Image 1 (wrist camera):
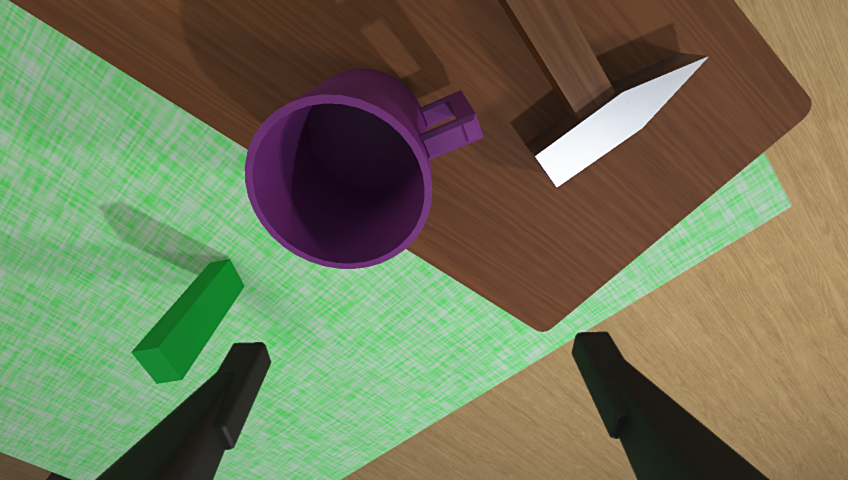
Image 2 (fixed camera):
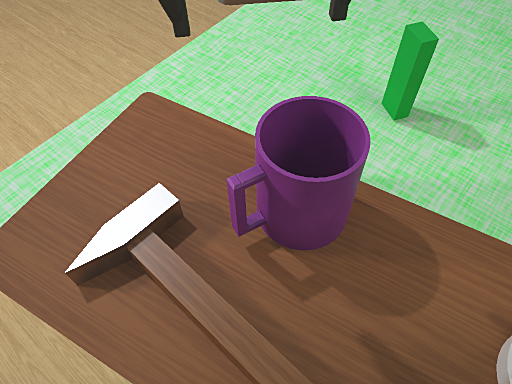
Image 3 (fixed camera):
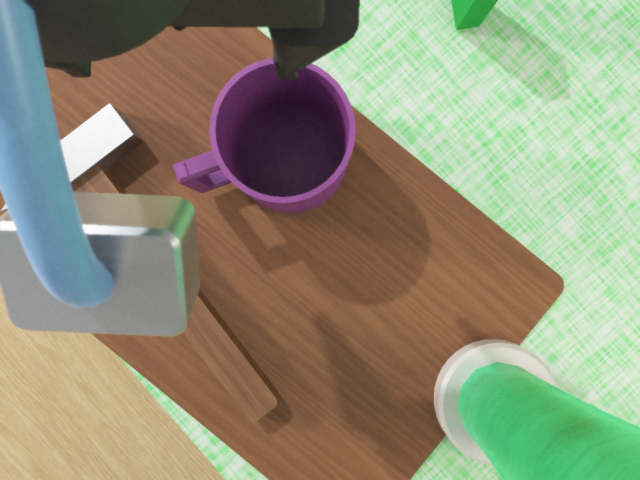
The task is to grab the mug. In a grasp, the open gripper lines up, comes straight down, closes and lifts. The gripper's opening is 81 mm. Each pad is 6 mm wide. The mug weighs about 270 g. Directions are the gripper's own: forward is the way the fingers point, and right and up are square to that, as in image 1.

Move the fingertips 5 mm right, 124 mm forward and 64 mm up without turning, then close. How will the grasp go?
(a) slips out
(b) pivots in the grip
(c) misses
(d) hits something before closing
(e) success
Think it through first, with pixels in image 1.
Open fingertips: (339, 53) and (512, 47)
Their height above the table: 72 mm
Way in: clear.
Between the pads: nothing. They close 10 mm to the side of it.
Answer: c
